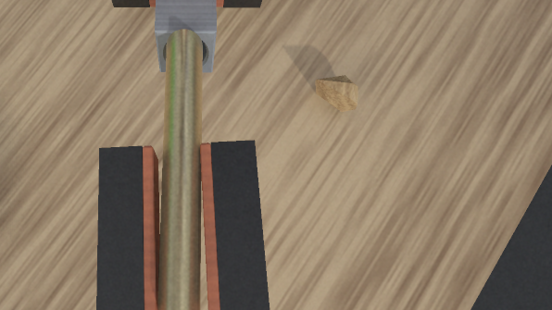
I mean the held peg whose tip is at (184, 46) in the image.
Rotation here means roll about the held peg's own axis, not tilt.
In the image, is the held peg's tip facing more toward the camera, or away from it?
away
